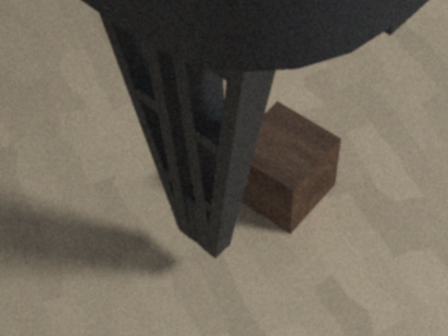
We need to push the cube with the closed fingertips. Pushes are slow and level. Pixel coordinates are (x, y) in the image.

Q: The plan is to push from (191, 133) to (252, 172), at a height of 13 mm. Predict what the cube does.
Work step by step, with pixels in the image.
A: In the image, it goes mostly right.
The center of mass is at (283, 167).
The push's line passes below the center of mass.
Pushing right, below the center of mass, turns it counterclockwise.
Answer: It slides, and turns counterclockwise by about 35° (seen from above).
